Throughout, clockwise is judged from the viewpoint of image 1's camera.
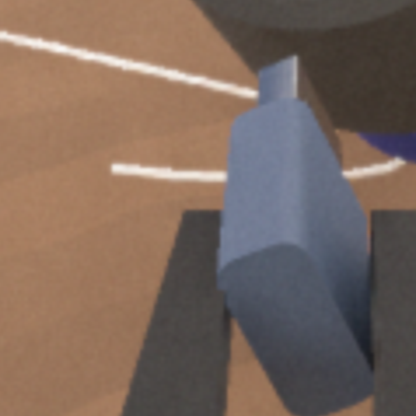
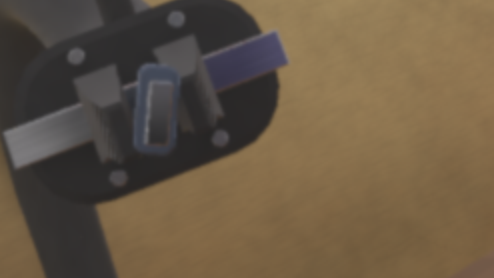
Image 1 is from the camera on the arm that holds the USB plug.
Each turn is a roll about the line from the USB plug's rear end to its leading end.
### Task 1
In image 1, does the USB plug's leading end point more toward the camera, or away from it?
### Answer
Away
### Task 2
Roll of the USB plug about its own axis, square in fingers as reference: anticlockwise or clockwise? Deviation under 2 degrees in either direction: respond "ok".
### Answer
Anticlockwise
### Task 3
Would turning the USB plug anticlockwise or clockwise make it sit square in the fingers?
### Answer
Clockwise
